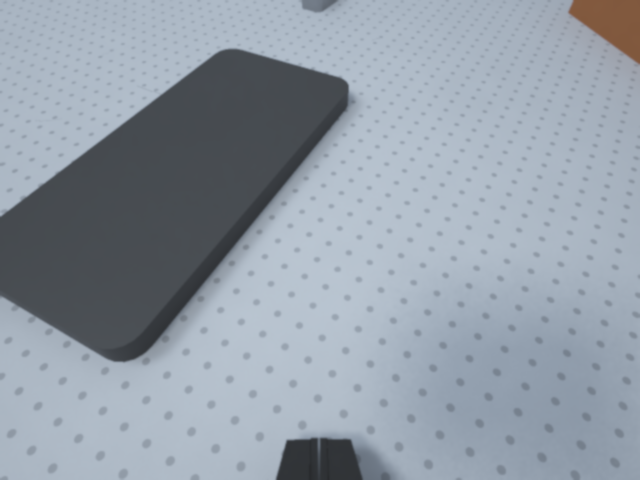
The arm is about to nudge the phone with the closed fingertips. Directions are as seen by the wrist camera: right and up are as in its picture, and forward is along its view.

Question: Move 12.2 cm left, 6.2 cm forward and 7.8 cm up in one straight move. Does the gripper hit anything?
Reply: Yes
